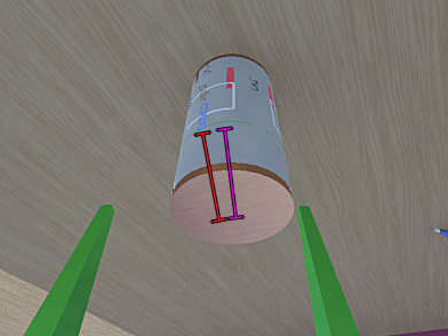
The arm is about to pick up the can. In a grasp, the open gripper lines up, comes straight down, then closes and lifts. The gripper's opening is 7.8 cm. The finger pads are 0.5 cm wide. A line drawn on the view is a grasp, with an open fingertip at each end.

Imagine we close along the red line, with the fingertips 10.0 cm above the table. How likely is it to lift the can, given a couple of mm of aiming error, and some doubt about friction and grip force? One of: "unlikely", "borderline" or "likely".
likely
